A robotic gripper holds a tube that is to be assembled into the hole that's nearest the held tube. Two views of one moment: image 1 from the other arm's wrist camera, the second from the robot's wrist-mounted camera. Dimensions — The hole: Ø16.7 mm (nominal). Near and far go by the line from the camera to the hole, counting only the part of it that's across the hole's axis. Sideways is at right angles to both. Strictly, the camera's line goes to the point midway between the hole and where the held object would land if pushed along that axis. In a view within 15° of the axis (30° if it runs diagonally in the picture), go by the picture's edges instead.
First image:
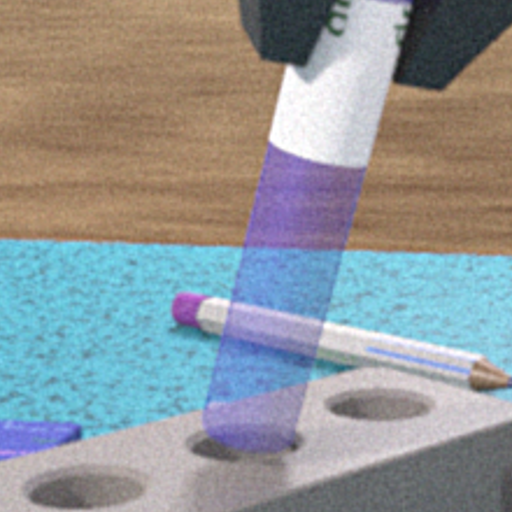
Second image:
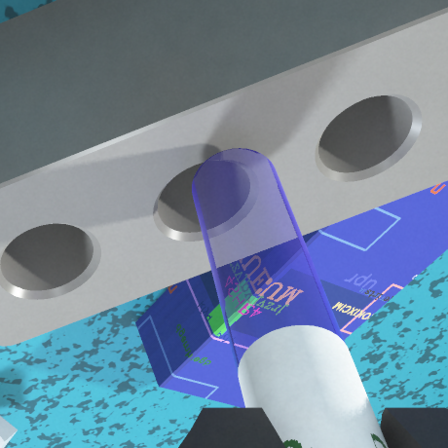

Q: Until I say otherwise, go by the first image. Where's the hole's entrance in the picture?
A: (244,441)

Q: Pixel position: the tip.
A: (245,434)

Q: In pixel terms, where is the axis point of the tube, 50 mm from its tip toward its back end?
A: (329,111)

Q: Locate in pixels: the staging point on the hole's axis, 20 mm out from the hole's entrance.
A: (241,316)

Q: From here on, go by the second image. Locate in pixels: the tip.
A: (233,182)

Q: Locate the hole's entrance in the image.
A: (206,202)

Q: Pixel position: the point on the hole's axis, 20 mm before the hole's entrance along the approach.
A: (248,287)

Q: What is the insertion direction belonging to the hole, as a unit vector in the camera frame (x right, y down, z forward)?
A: [-0.20, -0.68, 0.70]

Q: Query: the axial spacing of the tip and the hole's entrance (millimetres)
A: 3.7 mm

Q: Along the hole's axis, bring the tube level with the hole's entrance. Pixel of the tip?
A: (225,167)

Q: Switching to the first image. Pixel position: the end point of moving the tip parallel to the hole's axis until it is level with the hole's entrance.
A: (246,458)

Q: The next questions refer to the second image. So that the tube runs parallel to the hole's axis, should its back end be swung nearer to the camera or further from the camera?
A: further

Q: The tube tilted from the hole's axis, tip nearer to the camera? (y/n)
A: no

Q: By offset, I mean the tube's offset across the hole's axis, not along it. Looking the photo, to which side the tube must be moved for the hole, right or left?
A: Left

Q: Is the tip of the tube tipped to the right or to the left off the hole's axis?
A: right

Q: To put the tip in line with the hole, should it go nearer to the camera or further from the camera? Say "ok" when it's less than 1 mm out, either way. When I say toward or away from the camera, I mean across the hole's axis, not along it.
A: further

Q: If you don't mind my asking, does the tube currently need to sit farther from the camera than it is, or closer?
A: farther

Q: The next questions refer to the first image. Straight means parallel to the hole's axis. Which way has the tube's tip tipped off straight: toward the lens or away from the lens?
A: Away from the lens, by 6°.

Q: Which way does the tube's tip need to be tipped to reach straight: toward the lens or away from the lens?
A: Toward the lens, by 6°.
